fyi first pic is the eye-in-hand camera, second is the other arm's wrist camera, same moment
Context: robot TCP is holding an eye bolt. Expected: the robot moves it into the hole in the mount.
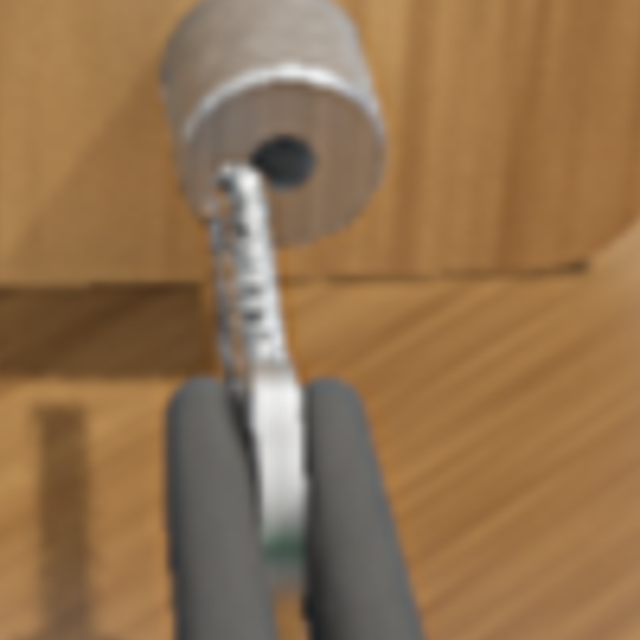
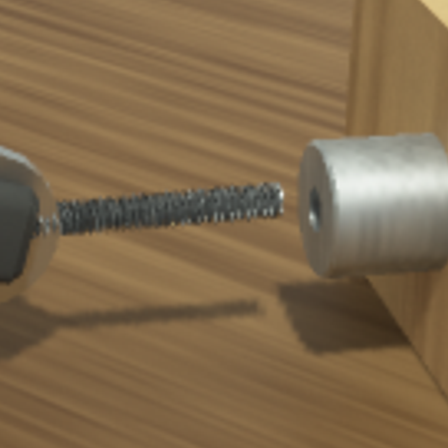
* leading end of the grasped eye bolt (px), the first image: (236, 190)
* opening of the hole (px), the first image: (282, 163)
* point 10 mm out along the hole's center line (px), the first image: (301, 246)
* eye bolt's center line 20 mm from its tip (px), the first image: (255, 382)
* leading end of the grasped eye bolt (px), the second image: (279, 200)
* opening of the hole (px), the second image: (315, 209)
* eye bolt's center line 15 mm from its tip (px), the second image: (136, 212)
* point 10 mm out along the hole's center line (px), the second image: (220, 216)
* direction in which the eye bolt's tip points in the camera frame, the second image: [0.97, -0.07, 0.21]
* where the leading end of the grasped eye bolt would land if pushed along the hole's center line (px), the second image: (306, 198)
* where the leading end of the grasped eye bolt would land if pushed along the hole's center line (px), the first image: (232, 167)
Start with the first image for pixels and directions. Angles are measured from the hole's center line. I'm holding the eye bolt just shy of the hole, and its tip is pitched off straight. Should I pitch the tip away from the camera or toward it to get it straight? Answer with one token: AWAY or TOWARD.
AWAY
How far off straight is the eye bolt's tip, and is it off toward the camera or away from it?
2°, toward the camera
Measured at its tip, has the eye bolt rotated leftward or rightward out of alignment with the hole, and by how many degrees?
Rightward, 3°
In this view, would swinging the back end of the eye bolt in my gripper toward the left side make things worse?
Yes
